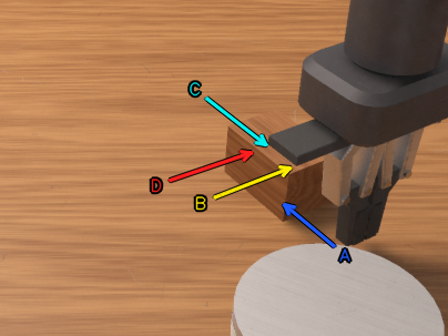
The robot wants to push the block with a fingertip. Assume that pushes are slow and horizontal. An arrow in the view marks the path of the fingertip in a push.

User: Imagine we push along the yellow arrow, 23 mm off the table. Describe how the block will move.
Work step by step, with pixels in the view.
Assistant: The push goes from (214, 197) to (289, 168).
In the view, it goes mostly right.
The center of mass is at (279, 163). Projected to the push's height, it's at (280, 155).
The push's line passes below the center of mass.
Pushing right, below the center of mass, turns it counterclockwise.
Answer: It slides, and turns counterclockwise by about 35° (seen from above).
